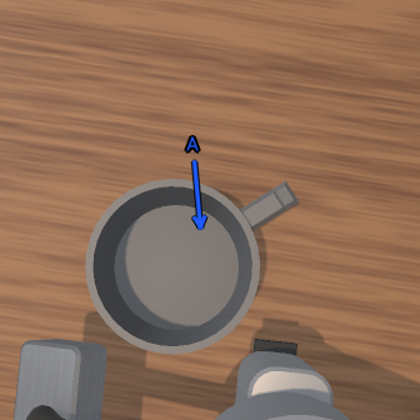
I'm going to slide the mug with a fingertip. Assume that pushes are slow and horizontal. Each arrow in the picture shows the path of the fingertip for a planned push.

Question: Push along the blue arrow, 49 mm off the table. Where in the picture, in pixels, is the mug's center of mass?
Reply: (184, 260)

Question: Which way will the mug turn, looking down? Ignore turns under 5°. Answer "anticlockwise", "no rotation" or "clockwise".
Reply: clockwise
